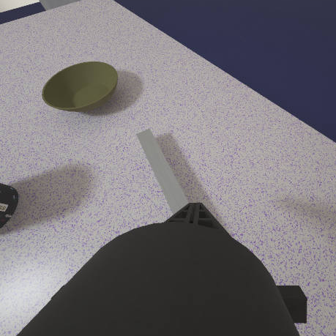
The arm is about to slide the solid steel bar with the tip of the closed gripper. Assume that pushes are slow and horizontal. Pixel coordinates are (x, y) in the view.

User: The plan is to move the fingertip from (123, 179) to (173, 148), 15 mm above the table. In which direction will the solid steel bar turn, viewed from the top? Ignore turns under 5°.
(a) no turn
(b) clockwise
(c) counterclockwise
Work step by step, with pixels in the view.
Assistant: In the view, it goes mostly right.
The center of mass is at (169, 183).
The push's line passes above the center of mass.
Pushing right, above the center of mass, turns it clockwise.
Answer: b
